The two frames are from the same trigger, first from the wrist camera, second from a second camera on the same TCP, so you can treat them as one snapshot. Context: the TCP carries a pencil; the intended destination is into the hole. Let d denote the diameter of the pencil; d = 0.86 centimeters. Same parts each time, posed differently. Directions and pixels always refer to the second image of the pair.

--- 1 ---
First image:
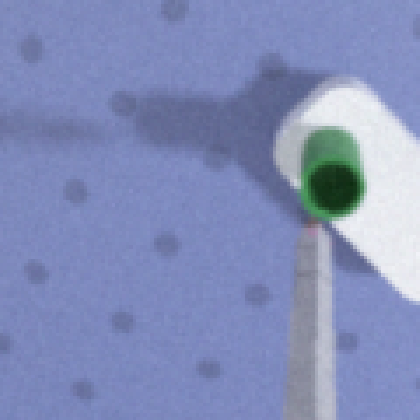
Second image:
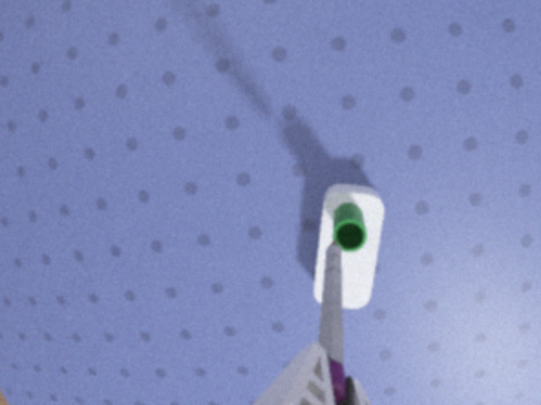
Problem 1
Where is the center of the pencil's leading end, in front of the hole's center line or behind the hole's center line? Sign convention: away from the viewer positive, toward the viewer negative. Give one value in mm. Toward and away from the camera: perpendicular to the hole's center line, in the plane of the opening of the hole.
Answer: 0.0

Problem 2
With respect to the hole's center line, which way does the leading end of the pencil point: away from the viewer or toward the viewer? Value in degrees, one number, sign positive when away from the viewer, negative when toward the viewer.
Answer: 0

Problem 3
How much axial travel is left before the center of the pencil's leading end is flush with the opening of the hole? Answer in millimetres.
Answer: Hard to tell at this size: about 0 to 21 mm. A closer look would help.

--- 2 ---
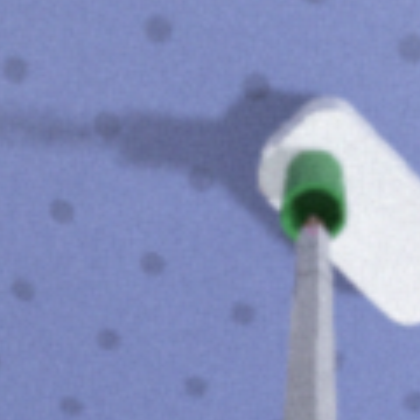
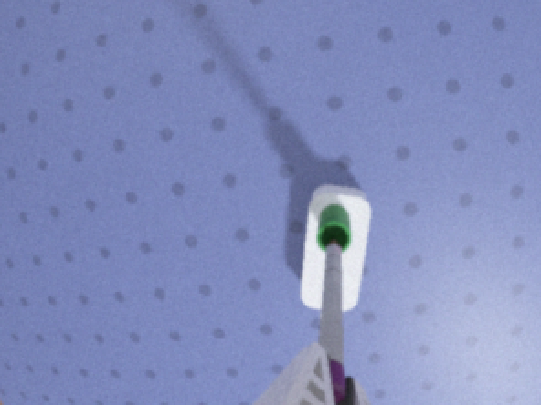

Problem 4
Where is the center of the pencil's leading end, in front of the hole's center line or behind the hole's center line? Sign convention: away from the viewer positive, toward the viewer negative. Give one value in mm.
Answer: 0.0

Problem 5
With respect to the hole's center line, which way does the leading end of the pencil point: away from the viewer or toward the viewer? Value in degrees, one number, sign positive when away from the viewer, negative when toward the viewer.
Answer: 0

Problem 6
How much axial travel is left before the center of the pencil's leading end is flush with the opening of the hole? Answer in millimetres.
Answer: Hard to tell at this size: about 0 to 17 mm. A closer look would help.

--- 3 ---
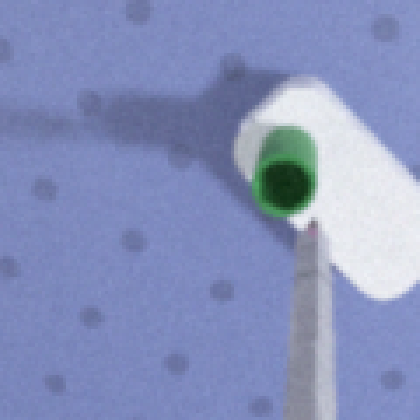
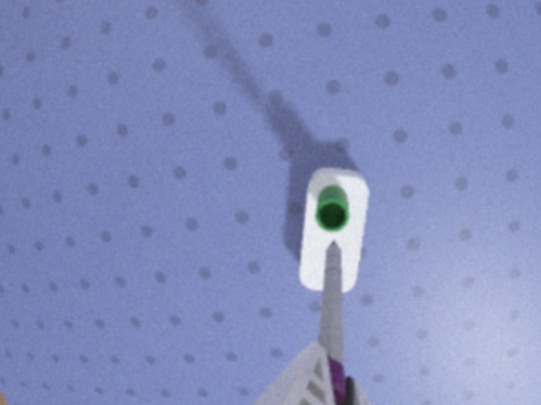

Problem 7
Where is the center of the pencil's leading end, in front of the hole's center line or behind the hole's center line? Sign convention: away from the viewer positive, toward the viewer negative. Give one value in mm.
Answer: 9.7

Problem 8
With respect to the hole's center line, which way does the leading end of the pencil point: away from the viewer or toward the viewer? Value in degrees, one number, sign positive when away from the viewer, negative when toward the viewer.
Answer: 0

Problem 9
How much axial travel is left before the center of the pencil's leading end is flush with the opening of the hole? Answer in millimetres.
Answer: Hard to tell at this size: about 3 to 25 mm. A closer look would help.

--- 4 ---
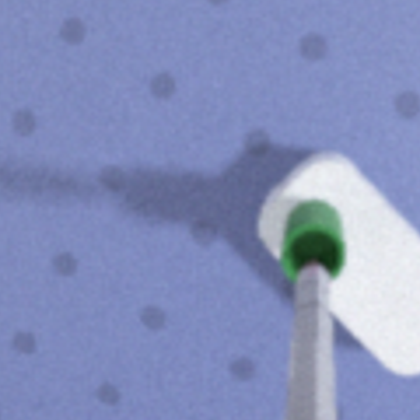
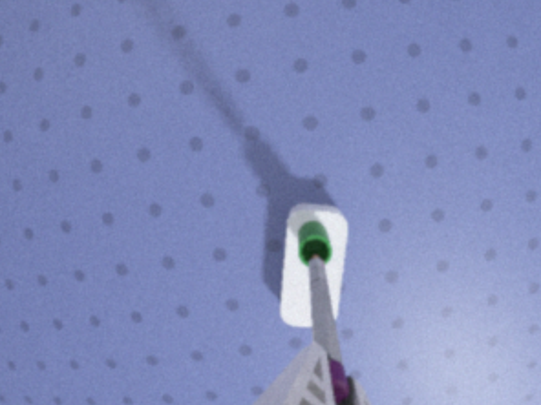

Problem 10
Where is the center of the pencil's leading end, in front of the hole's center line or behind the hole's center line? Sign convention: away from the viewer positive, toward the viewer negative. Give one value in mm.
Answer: 0.2

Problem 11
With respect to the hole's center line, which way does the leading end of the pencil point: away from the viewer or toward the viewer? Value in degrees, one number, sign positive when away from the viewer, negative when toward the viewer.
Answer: 0

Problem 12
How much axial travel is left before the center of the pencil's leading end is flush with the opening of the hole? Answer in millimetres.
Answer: Hard to tell at this size: about 0 to 20 mm. A closer look would help.
